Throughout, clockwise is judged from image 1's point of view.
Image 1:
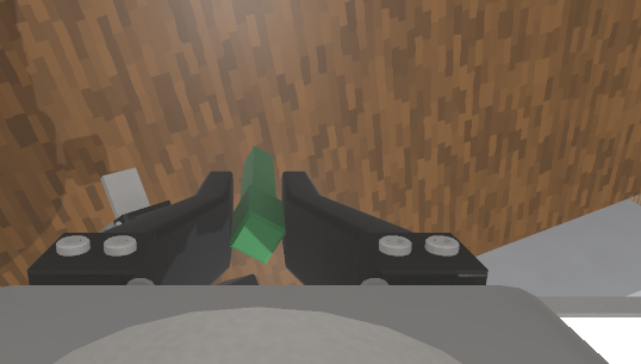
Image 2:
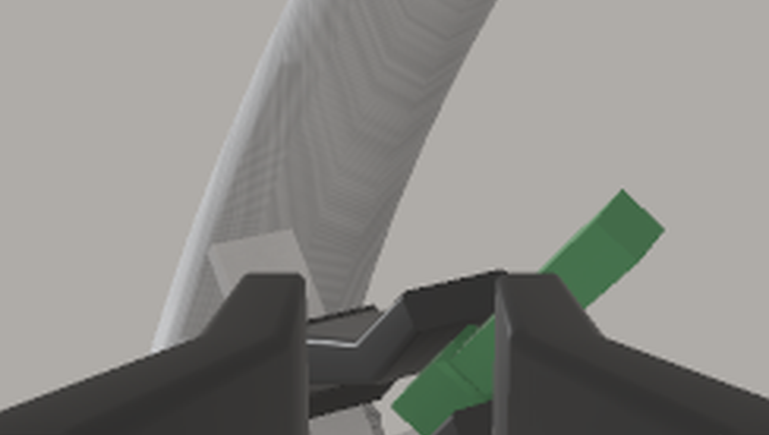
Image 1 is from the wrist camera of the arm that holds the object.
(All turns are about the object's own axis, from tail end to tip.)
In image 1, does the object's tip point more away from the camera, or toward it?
away
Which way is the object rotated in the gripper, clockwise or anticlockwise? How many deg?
clockwise, 29°
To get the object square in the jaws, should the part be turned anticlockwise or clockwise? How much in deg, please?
anticlockwise, 29°
